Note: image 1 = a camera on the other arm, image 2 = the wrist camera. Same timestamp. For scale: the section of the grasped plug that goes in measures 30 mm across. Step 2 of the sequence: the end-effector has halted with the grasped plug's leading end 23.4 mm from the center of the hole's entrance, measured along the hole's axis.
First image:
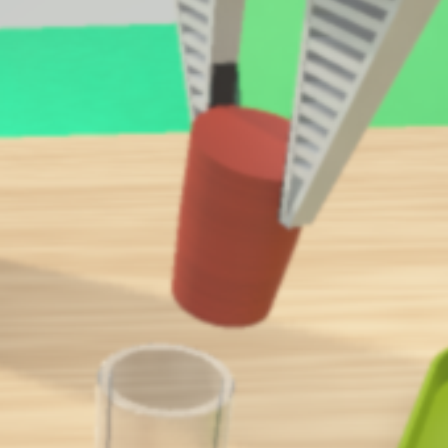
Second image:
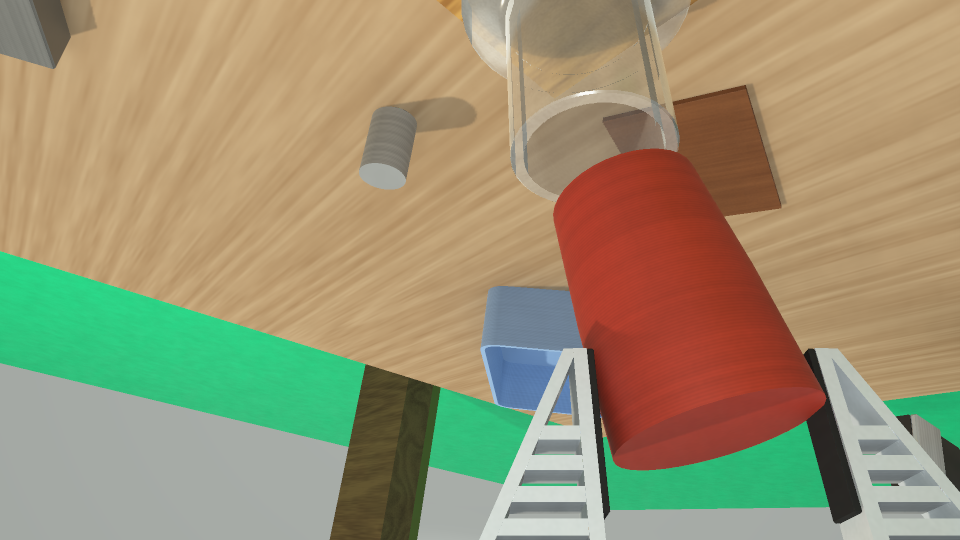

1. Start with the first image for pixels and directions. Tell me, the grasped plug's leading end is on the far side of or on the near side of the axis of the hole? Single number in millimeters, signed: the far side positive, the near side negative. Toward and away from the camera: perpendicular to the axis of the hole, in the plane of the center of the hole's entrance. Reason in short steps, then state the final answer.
The first image: leading end at (222, 294), hole at (167, 378)
The second image: leading end at (623, 199), hole at (593, 154)
Let g be the gap along the axis, d the offset away from the first image's camera, and s the offset to the right in the first image
s ≈ 12.3 mm
In the first image it looks 22.8 mm out along the axis: 0.84 g + 0.53 d - 0.01 s = 22.8
In the second image it looks 8.9 mm out along the axis: 0.75 g - 0.46 d - 0.47 s = 8.9
Solving: g = 23.4 mm, d = 6.2 mm
Answer: 6.2

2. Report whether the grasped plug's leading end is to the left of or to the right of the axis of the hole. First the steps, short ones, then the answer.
Leading end at (222, 294), hole at (167, 378)
Gap along the axis ≈ 23.4 mm
Pushed straight in, it lands at (213, 370)
Its miss has a component of 46.0 px right
Scale that way ≈ 3.73 px/mm
Offset = 46.0 / 3.73 = 12.3 mm
Answer: right

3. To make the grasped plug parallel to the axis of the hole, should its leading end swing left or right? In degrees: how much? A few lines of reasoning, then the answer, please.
Leading end at (222, 294)
30 mm back along its center line: (245, 197)
If it were straight, that would be at (233, 185)
The difference has a component of 12.4 px right
At about 4.15 px/mm, that's 12.4 / 4.15 = 3.0 mm
Its back end leans asin(3.0 / 30) = 6° that way, so its leading end points left
Answer: 6 degrees right

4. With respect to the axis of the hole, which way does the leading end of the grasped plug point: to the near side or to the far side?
far side

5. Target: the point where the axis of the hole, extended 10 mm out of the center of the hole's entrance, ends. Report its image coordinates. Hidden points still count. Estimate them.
(169, 345)

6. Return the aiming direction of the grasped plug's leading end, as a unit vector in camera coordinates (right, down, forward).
[-0.25, 0.70, 0.67]

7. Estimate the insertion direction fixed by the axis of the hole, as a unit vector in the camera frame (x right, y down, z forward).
[-0.15, 0.82, 0.55]

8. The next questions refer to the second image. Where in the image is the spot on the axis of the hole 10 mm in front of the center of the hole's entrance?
(598, 190)

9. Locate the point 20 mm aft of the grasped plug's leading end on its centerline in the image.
(660, 291)

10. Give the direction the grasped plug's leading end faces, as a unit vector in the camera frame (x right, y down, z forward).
[-0.19, -0.83, 0.52]

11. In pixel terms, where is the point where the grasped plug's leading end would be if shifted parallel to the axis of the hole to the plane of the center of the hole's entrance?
(610, 108)

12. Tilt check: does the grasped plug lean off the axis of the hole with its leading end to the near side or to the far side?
near side
